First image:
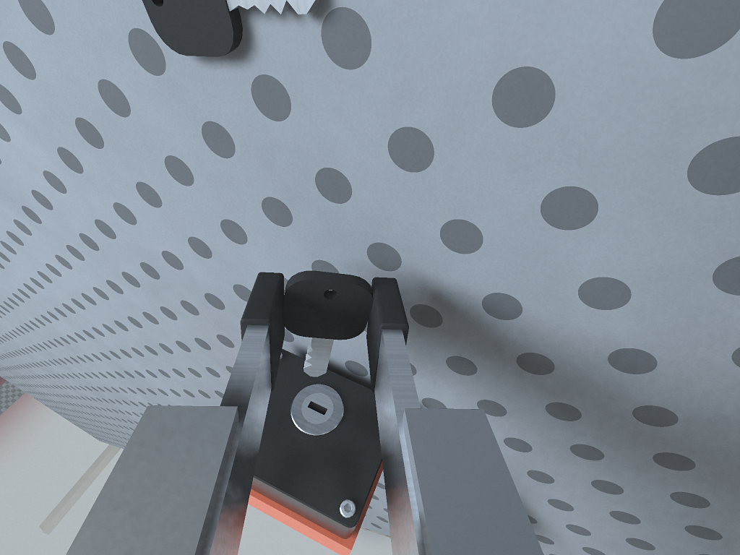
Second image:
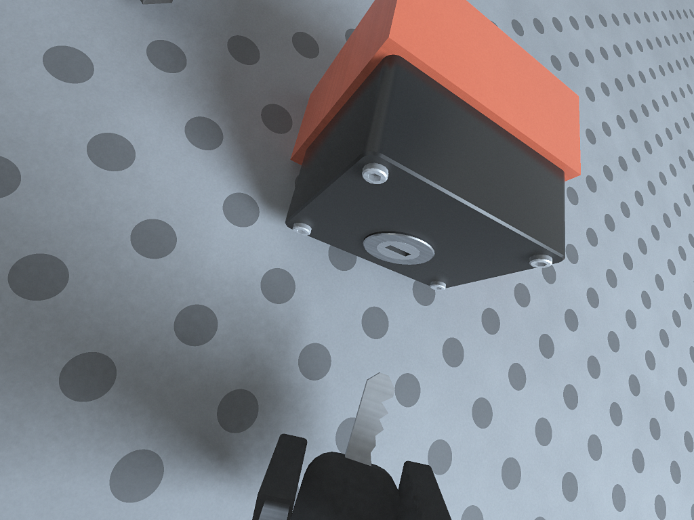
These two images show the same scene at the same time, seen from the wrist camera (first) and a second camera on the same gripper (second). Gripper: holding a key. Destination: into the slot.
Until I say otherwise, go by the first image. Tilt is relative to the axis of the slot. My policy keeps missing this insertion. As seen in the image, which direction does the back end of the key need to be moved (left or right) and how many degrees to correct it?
Left, 6 degrees

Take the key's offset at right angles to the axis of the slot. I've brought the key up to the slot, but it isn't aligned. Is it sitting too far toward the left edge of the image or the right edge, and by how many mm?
The left edge, 2 mm

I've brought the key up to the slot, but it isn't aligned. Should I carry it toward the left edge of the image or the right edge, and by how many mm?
The right edge, 2 mm
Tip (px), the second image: [383, 373]
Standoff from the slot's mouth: 39 mm
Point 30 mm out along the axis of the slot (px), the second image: [382, 341]

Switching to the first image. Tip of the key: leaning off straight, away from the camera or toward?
Toward

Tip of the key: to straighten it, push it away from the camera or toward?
Away
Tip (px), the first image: [314, 373]
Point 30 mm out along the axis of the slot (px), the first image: [318, 377]

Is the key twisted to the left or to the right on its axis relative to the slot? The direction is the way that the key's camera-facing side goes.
Right

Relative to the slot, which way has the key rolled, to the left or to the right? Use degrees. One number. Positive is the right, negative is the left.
25
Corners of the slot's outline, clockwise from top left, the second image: [384, 247], [390, 244], [411, 254], [405, 256]
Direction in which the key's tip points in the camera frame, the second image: [0.30, -0.92, 0.25]
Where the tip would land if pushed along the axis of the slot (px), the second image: [404, 248]
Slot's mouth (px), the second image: [398, 250]
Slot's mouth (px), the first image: [317, 408]

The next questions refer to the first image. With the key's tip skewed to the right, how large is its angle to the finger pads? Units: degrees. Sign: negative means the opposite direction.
-6

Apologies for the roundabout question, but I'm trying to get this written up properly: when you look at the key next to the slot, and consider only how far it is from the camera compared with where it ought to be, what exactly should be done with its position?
Move it farther from the camera

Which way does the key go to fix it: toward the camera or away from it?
Away from the camera, 3 mm.
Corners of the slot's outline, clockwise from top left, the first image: [310, 400], [327, 409], [324, 415], [307, 407]
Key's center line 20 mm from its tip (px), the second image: [363, 447]
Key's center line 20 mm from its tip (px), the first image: [320, 340]
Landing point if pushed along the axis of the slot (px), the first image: [314, 414]
